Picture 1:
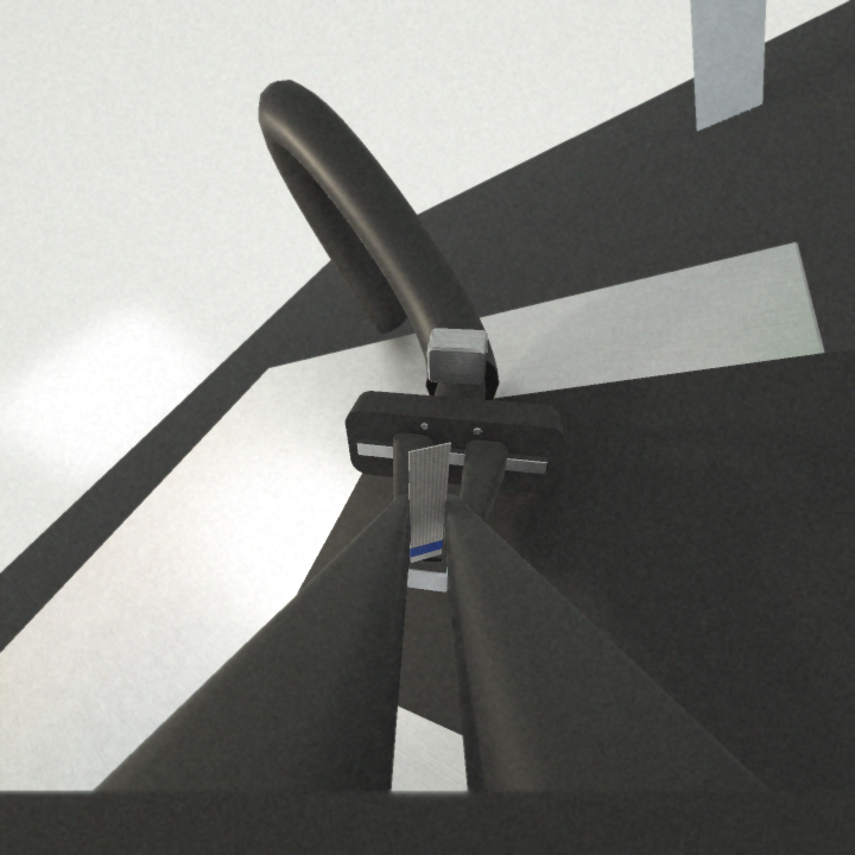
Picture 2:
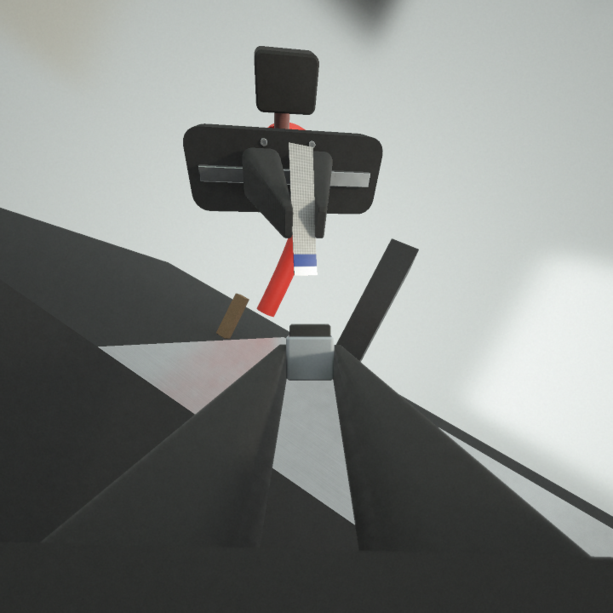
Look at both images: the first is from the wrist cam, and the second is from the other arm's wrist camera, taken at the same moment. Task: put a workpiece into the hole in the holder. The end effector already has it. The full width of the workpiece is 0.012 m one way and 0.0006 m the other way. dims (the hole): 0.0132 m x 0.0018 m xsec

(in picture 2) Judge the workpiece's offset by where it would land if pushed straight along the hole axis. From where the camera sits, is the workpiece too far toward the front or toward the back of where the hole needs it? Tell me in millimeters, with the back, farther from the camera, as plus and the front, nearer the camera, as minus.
+10.1 mm
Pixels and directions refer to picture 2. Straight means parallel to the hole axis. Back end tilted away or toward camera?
toward
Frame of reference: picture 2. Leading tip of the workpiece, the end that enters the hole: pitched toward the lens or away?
Away
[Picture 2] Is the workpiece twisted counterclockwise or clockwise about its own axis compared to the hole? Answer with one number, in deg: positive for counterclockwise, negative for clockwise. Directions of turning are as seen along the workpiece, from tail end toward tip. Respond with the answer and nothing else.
26
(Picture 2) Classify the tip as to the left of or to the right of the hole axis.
Left
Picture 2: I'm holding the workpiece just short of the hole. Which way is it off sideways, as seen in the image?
Left.
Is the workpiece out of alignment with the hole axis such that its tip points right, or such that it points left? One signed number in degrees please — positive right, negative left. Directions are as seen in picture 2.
2
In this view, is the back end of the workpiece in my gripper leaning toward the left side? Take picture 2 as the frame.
Yes
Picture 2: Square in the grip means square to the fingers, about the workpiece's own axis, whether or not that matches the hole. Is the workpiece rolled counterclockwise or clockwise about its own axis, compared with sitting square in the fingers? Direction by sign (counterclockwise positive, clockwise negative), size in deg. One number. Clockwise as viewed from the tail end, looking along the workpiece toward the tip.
18
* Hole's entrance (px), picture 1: [426, 558]
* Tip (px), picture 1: [426, 557]
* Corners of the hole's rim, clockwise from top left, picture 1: [412, 554], [441, 558], [441, 562], [411, 558]
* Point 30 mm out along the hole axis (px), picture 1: [424, 523]
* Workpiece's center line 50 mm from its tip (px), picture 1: [429, 469]
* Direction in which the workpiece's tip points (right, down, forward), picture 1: [-0.01, 0.73, 0.68]
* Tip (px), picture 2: [305, 275]
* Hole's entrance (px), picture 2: [309, 324]
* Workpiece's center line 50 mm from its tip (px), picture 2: [301, 165]
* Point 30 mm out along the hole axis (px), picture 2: [309, 257]
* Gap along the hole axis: 22.9 mm
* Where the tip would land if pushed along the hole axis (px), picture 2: [305, 322]
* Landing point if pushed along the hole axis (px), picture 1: [427, 581]
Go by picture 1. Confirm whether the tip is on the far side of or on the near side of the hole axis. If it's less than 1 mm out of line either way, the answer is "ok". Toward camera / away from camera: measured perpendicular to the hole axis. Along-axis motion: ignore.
Near side
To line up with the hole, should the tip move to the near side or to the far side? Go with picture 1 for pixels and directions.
Far side
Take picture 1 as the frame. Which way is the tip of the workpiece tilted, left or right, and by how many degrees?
Left, 3 degrees
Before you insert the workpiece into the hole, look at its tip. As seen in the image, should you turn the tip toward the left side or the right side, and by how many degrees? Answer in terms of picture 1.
The right side, 3 degrees
